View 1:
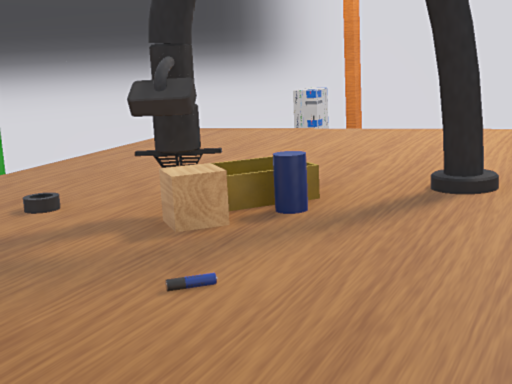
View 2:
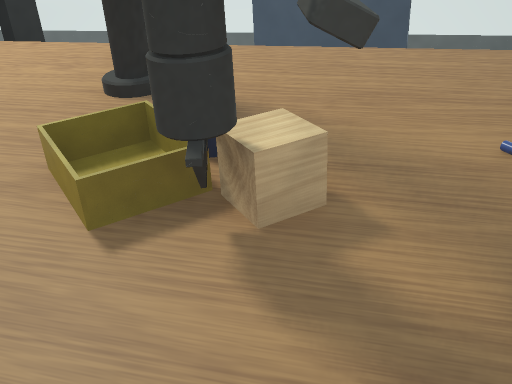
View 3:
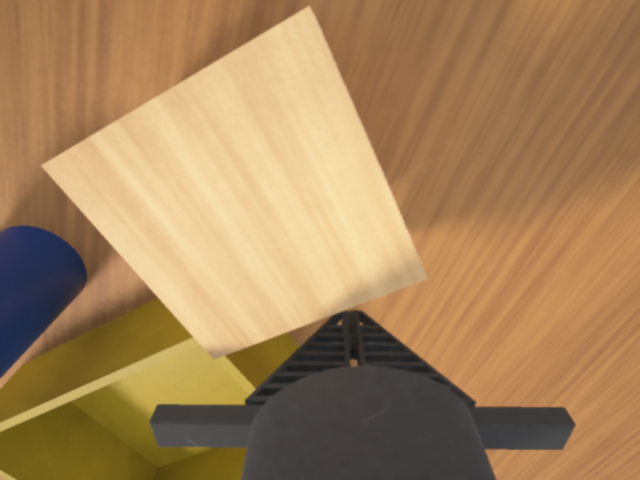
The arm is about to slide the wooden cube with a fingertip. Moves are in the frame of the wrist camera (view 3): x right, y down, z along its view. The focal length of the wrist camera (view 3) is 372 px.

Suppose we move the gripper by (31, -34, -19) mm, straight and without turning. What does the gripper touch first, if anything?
The wooden cube

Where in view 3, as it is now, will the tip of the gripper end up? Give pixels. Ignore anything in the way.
(449, 223)

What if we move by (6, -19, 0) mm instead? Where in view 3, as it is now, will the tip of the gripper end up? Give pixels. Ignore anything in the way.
(365, 265)

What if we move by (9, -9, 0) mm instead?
(374, 291)

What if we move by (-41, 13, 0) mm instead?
(239, 347)

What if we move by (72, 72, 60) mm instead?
(474, 425)
